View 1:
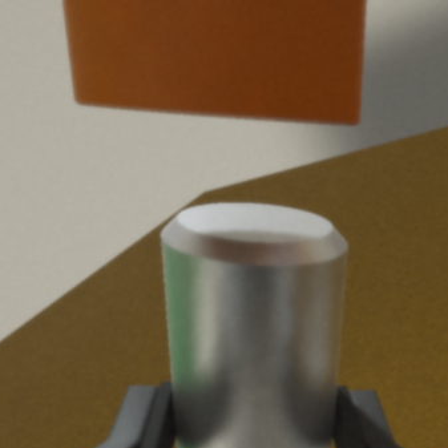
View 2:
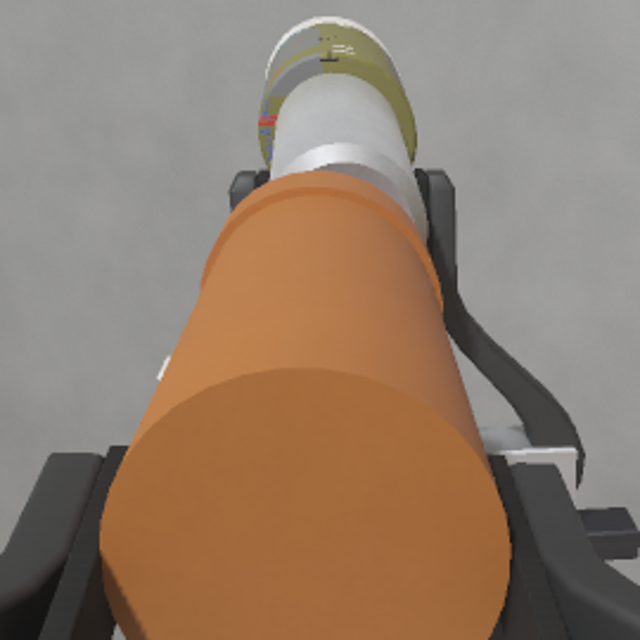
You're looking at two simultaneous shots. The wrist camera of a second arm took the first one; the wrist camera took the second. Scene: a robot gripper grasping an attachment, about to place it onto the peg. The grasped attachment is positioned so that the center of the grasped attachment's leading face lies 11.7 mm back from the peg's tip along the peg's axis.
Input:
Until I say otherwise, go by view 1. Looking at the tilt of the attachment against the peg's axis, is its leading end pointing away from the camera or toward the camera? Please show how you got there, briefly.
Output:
If it were straight, the attachment would be seen about 84° from end-on
It's seen about 89° from end-on
Its tail end leans 89 - 84 = 5° away from the camera, so its leading end points toward the camera
Final answer: Toward
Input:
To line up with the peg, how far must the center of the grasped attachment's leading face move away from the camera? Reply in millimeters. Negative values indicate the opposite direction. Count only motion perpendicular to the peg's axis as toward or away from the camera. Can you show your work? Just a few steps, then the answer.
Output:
View 1: leading end at (222, 114), peg at (256, 221)
View 2: leading end at (324, 286), peg at (347, 231)
Let g be the gap along the axis, d the offset away from view 1's camera, and s the offset to the right in view 1
s ≈ -3.7 mm
In view 1 it looks 10.4 mm out along the axis: 0.97 g + 0.23 d = 10.4
In view 2 it looks 6.8 mm out along the axis: 0.25 g - 0.97 d + 0.01 s = 6.8
Solving: g = 11.7 mm, d = -4.0 mm
Final answer: 4.0
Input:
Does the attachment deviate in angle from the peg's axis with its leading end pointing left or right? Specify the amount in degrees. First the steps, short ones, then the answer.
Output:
Leading end at (222, 114)
10 mm back along its center line: (219, 1)
If it were straight, that would be at (220, 0)
The difference has a component of 1.1 px left
At about 10.36 px/mm, that's 1.1 / 10.36 = 0.1 mm
Its tail end leans asin(0.1 / 10) = 1° that way, so its leading end points right
Final answer: 1 degree right
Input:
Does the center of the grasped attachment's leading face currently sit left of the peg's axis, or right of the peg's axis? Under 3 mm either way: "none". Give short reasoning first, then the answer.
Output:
Leading end at (222, 114), peg at (256, 221)
Gap along the axis ≈ 11.7 mm
Pushed straight on, it lands at (225, 227)
Its miss has a component of 31.2 px left
Scale that way ≈ 8.53 px/mm
Offset = 31.2 / 8.53 = 3.7 mm
Final answer: Left
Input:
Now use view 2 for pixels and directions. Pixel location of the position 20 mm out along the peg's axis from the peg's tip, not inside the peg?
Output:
(351, 273)
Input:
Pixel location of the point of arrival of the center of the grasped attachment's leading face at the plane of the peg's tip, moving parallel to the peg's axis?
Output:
(323, 261)
